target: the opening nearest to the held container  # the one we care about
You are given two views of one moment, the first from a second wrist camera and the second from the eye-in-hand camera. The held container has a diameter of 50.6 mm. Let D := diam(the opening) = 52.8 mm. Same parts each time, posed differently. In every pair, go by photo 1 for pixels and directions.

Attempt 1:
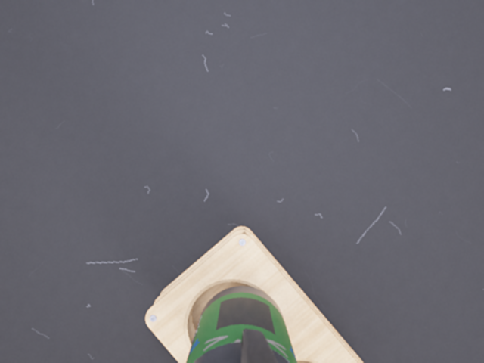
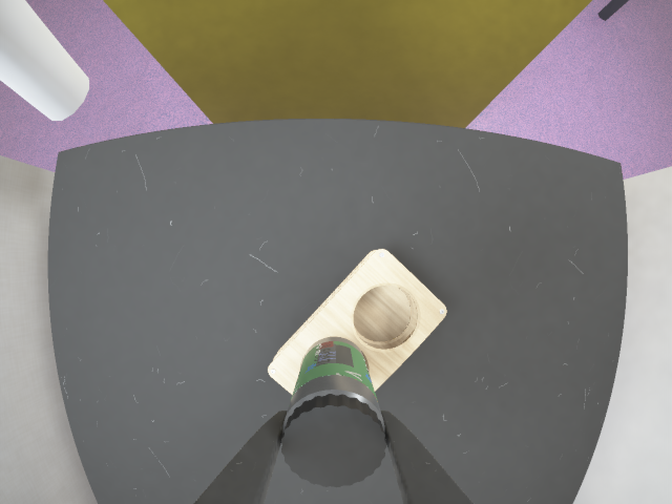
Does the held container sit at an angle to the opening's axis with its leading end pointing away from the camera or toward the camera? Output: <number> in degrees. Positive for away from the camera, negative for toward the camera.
0.0

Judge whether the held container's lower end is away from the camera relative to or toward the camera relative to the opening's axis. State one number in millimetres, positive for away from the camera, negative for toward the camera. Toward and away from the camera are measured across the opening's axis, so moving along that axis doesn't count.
+0.2

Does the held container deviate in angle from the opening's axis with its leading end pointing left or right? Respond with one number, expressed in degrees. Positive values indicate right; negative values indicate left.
0.0

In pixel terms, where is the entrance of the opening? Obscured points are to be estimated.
(231, 327)

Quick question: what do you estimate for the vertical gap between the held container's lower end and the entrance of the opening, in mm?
0.3 mm

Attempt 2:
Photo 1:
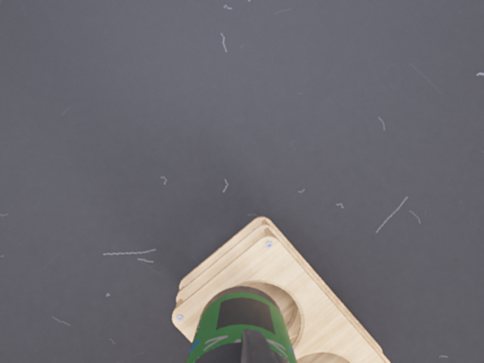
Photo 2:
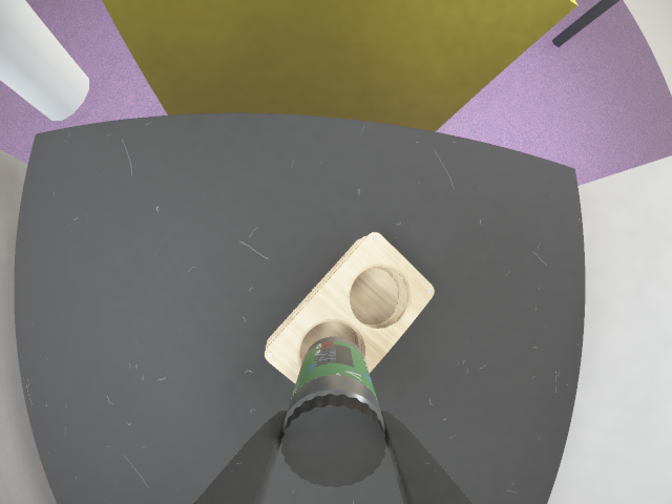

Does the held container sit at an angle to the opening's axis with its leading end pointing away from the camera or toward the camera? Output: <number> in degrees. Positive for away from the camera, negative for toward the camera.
+10.6

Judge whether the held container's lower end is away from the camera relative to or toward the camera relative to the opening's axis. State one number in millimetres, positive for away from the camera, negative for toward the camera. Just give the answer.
-1.6

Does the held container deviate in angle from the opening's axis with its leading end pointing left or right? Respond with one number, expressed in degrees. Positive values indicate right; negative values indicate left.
+1.3

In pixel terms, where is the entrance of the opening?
(257, 324)

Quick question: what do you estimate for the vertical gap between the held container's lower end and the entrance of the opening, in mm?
4.7 mm

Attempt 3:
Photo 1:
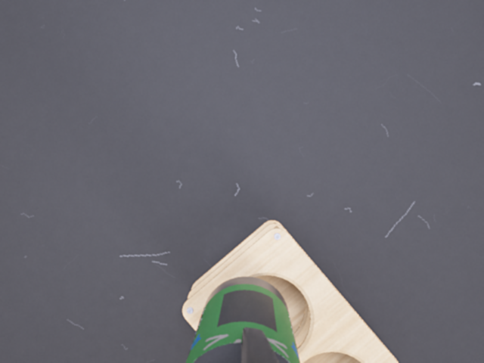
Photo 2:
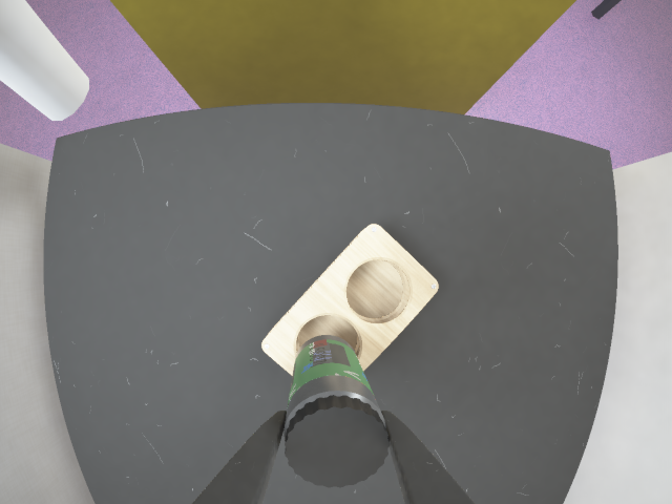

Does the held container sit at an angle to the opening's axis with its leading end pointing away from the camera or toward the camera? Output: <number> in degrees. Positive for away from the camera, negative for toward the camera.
-2.4

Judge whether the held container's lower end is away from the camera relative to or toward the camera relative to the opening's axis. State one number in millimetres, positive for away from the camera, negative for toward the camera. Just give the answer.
-4.1

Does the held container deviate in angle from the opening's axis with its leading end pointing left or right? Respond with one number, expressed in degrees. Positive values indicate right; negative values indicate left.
+1.2

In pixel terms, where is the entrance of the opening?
(266, 319)

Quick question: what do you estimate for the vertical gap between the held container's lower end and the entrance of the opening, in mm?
6.1 mm
